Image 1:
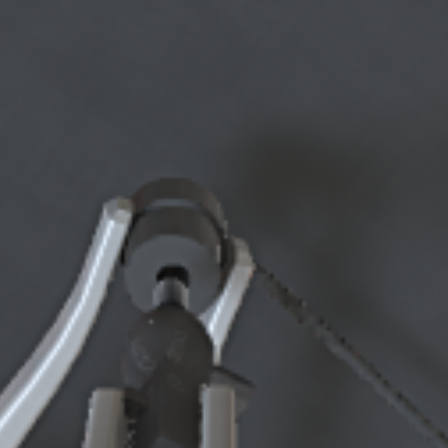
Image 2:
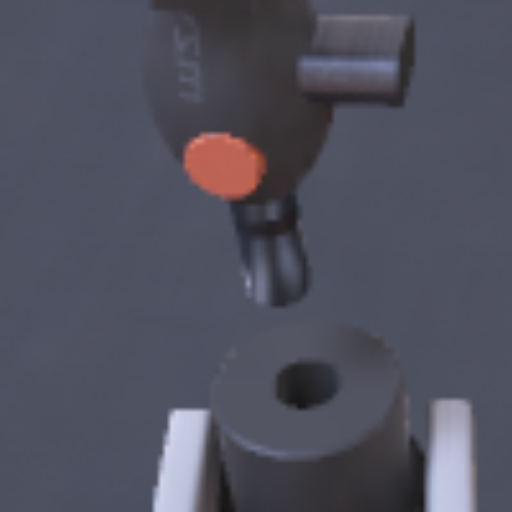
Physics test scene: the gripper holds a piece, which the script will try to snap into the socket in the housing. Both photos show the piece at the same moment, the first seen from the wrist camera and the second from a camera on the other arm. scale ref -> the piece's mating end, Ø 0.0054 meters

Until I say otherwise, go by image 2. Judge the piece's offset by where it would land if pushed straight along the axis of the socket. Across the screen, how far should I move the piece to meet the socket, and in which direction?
1 mm to the right

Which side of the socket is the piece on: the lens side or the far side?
the far side

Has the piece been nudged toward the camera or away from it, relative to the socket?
Away from it

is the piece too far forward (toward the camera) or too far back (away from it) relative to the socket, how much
too far back, 2 mm
